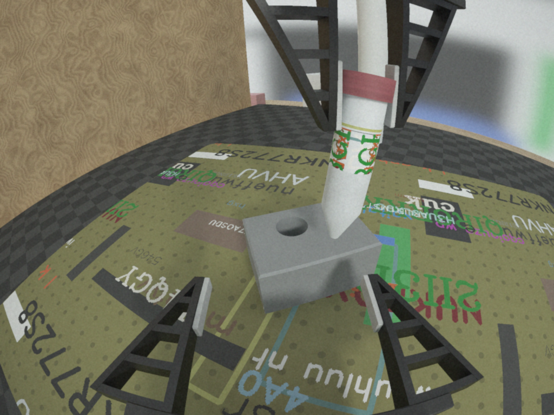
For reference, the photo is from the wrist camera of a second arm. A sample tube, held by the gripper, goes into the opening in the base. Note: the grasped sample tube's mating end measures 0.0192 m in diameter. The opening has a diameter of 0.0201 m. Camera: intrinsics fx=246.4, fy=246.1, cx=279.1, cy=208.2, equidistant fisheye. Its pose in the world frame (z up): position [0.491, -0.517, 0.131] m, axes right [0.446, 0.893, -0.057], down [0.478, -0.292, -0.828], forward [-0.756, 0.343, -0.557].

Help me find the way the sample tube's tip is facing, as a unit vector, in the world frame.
[-0.03, -0.14, -0.99]
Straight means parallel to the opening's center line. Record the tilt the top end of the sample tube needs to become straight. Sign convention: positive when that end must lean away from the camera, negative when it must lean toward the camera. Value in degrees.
-3°
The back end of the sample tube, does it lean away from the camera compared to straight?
Yes
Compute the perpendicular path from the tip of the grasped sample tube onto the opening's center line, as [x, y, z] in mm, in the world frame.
[-34.1, -5.9, 0.0]
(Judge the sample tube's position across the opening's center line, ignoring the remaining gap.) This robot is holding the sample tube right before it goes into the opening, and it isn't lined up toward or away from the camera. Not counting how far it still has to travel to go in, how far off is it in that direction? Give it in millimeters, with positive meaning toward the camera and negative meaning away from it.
+25.3 mm
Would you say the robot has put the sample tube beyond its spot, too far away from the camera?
No
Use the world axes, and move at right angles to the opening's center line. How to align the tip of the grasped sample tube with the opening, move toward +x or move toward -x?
-x
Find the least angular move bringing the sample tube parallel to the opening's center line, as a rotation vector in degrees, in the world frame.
[8, -2, 0]
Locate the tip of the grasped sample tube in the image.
(333, 235)
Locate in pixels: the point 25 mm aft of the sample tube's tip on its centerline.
(344, 192)
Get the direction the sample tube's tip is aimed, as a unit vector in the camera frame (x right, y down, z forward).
[-0.09, 0.85, 0.52]
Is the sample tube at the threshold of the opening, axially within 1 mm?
no
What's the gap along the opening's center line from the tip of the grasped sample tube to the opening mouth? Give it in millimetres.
14.1 mm
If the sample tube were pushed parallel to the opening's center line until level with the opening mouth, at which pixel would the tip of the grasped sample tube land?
(331, 255)
